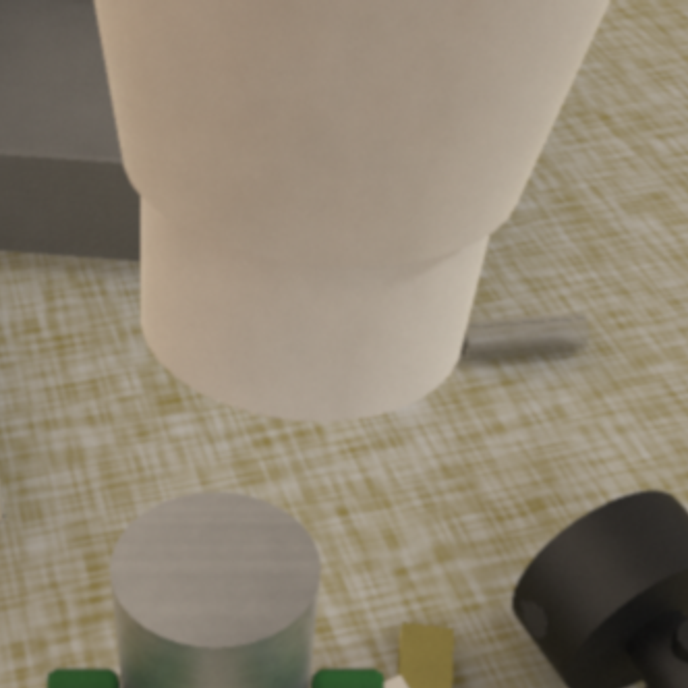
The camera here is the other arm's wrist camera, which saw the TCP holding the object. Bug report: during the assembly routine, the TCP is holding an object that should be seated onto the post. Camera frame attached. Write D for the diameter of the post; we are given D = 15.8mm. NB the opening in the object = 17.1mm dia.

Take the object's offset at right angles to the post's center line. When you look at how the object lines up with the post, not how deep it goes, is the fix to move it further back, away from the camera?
No
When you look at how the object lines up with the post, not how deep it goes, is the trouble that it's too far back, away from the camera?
Yes
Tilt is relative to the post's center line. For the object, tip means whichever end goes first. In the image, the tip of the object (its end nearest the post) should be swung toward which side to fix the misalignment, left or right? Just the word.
right
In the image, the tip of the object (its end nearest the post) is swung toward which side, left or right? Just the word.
left
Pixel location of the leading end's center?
[300, 323]
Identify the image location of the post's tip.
[215, 564]
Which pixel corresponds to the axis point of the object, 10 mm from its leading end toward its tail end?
[319, 175]
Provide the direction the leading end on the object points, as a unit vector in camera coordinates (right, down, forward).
[-0.05, 0.70, 0.72]
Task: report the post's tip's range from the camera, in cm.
8.5 cm
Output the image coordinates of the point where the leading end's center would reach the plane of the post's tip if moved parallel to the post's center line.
[285, 543]
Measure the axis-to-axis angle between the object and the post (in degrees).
3
